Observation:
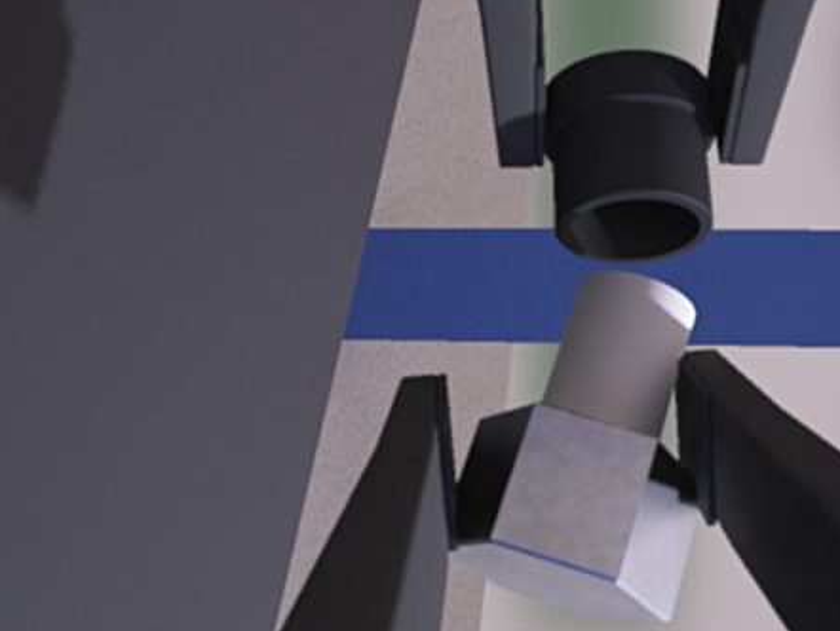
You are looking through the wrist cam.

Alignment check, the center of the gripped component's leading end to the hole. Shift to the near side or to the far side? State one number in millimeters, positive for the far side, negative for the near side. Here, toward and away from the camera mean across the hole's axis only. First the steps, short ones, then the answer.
Leading end at (636, 300), hole at (634, 230)
Gap along the axis ≈ 10.1 mm
Pushed straight in, it lands at (632, 241)
Its miss has a component of 10.1 px to the far side
Scale that way ≈ 2.94 px/mm
Offset = 10.1 / 2.94 = 3.4 mm
Answer: -3.4

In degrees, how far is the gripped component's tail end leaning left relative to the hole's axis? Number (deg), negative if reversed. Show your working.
Leading end at (636, 300)
30 mm back along its center line: (580, 487)
If it were straight, that would be at (649, 497)
The difference has a component of 68.5 px left
At about 7.16 px/mm, that's 68.5 / 7.16 = 9.6 mm
Its tail end leans asin(9.6 / 30) = 19° that way, so its leading end points right
Answer: +19
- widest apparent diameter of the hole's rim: 134 px
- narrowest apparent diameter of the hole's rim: 61 px
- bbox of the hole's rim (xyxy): [567, 198, 701, 259]
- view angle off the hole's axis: 63°
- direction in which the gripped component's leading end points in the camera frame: [0.30, -0.85, 0.42]
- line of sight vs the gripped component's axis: 66°
